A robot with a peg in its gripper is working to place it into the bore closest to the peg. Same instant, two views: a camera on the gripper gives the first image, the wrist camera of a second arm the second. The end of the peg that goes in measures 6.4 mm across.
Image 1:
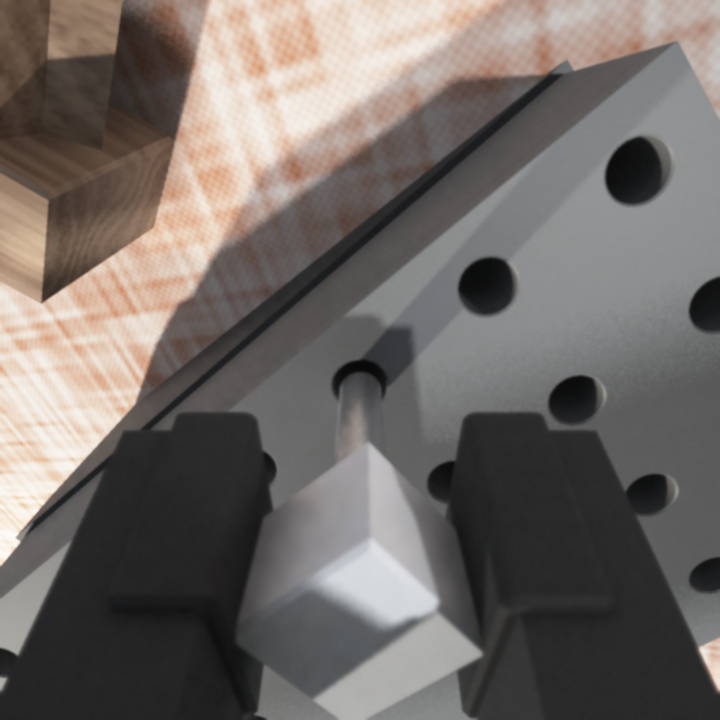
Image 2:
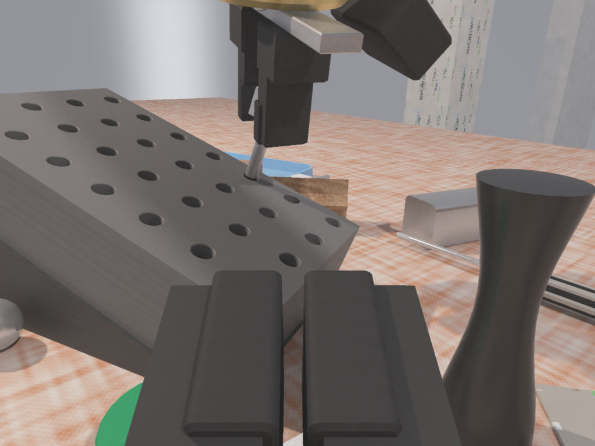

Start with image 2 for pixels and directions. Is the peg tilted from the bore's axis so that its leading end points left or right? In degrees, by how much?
0°
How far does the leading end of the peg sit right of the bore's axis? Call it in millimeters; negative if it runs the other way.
-1
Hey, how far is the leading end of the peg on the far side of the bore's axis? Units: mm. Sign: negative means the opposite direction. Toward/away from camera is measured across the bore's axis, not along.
0
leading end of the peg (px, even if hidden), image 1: (360, 389)
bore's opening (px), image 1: (360, 385)
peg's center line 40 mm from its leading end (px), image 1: (359, 596)
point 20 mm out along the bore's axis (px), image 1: (360, 458)
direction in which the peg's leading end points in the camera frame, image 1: [0.00, -0.40, 0.92]
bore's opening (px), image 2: (252, 176)
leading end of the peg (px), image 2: (251, 176)
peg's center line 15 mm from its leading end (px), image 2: (259, 149)
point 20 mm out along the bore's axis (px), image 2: (263, 141)
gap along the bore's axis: 0 mm
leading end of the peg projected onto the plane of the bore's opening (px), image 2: (250, 176)
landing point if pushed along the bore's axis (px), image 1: (360, 388)
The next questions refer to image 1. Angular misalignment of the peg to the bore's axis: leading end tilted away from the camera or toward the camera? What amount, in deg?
0°
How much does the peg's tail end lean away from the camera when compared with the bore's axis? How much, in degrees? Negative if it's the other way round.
0
